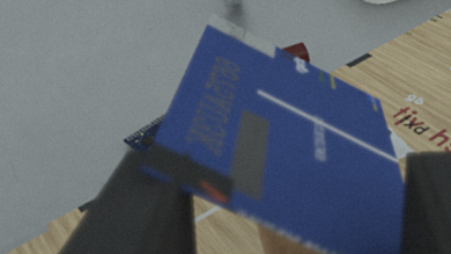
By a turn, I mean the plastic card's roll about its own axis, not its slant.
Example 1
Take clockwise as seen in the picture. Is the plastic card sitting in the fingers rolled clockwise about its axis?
Yes
